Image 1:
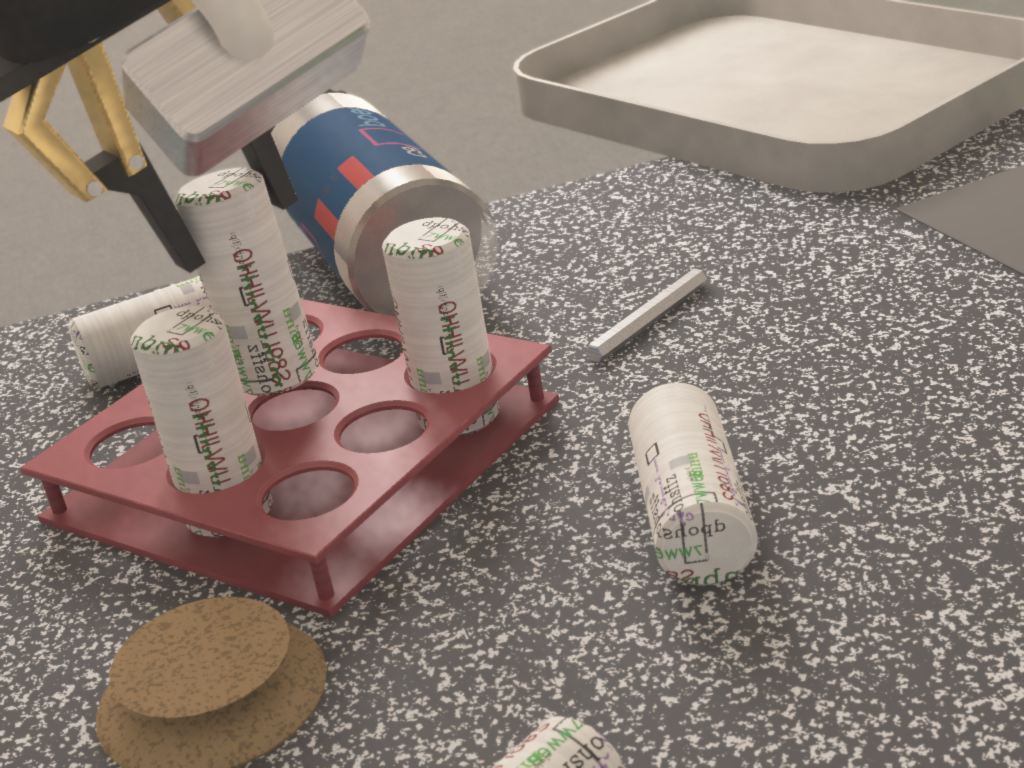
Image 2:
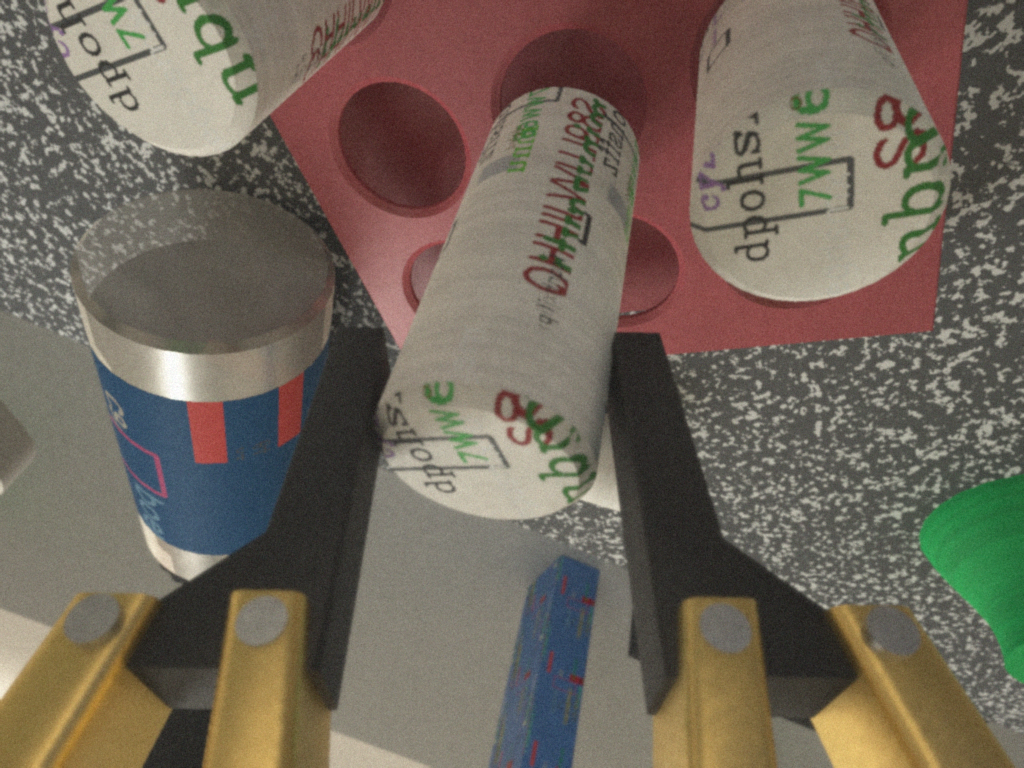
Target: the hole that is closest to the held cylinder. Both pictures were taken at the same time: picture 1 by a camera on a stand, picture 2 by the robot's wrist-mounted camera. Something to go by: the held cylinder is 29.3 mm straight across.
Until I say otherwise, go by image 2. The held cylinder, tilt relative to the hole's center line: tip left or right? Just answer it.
Left
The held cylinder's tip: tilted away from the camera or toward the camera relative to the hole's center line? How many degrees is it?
4.7° toward
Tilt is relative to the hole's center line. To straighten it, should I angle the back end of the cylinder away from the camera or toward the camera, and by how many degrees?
Toward the camera, 4.7 degrees
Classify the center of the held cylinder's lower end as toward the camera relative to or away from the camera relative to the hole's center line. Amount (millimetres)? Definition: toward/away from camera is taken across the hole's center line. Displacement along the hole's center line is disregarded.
4.5 mm away
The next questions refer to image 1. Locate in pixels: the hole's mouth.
[292, 404]
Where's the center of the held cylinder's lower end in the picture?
[279, 377]
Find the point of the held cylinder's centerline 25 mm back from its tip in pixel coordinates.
[258, 312]
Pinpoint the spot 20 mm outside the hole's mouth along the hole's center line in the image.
[280, 354]
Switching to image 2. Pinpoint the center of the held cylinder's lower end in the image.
[563, 156]
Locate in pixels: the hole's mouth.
[570, 111]
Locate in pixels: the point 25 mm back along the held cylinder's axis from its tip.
[541, 237]
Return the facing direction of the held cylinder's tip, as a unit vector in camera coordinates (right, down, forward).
[0.20, -0.76, 0.62]
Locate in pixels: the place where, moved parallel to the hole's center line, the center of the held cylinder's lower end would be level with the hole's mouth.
[570, 134]
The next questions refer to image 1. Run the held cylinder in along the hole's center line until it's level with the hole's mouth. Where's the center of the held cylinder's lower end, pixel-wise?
[285, 400]
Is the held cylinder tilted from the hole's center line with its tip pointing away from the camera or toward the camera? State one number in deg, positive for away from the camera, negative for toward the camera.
-4.2
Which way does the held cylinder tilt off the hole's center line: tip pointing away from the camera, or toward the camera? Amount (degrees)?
4.2° toward
